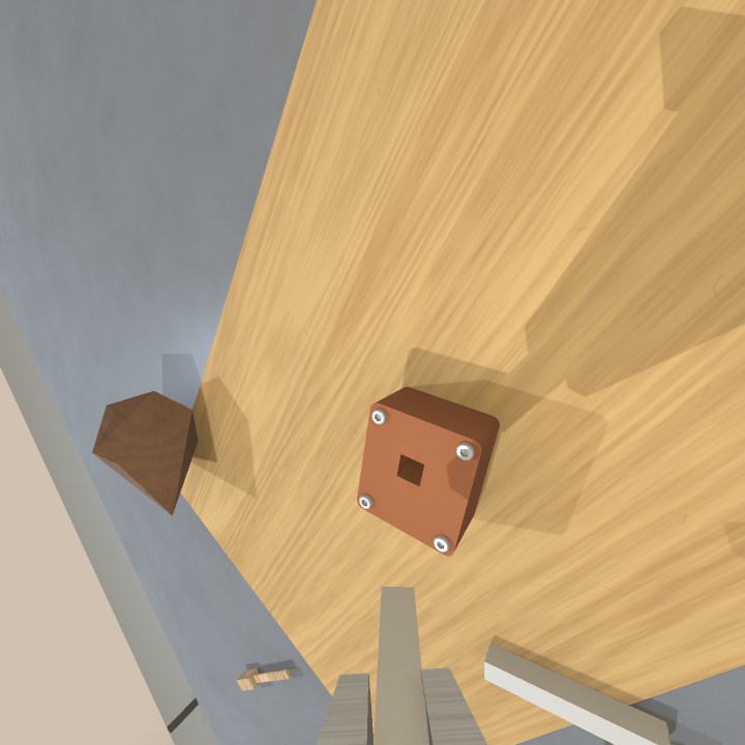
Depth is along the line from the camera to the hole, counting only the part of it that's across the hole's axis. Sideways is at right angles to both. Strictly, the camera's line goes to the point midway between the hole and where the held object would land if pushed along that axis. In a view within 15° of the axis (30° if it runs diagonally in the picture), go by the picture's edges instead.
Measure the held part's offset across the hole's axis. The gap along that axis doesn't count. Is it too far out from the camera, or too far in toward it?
Too far out from the camera, 15 mm.

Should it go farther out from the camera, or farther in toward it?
Farther in toward the camera, 15 mm.

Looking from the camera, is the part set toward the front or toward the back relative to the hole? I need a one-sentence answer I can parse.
It is set toward the back.

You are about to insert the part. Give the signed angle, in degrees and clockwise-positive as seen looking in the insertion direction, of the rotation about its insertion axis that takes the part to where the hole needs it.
+14°

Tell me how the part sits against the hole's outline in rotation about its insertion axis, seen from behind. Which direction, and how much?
Counterclockwise, 14 degrees

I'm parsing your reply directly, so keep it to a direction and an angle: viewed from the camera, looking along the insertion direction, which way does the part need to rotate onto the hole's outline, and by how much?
clockwise 14°

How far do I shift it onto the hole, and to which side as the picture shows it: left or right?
25 mm to the left

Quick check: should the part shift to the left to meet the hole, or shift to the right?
It should shift to the left.

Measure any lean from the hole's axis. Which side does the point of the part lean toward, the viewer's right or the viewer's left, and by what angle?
The viewer's left, 17°

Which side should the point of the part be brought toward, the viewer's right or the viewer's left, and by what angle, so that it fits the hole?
The viewer's right, 17°

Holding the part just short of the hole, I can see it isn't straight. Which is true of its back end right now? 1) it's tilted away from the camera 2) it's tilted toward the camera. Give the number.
2

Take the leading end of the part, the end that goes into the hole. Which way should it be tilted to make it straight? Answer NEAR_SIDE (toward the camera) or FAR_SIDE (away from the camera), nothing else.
NEAR_SIDE

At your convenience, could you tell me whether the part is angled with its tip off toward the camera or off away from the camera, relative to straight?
Away
